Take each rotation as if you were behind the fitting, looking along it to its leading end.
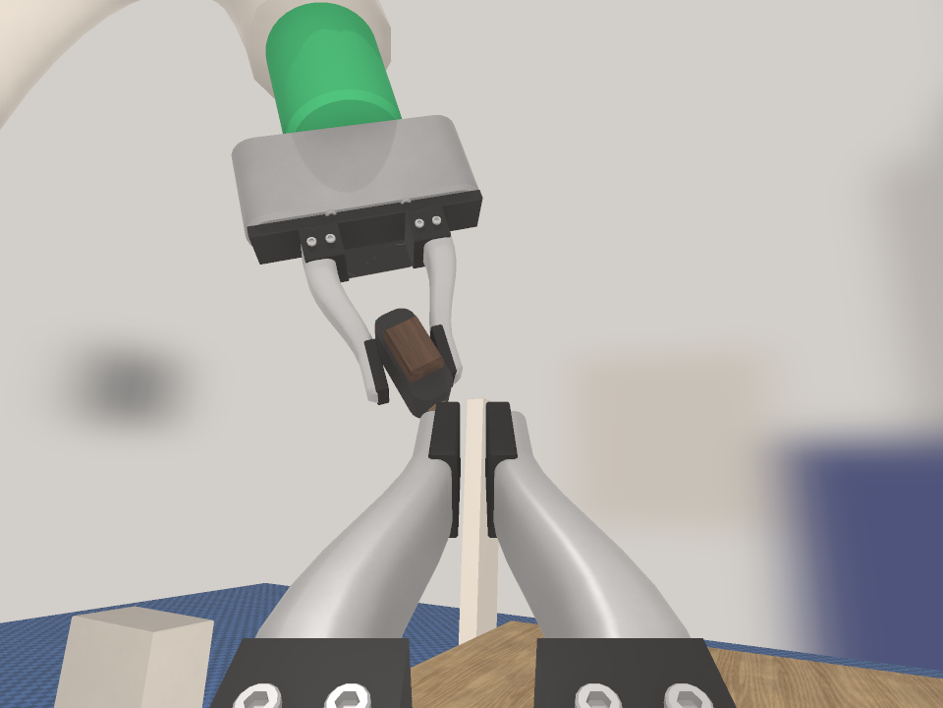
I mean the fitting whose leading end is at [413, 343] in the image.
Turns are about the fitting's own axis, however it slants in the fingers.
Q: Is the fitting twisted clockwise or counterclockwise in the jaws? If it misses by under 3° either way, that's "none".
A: Clockwise
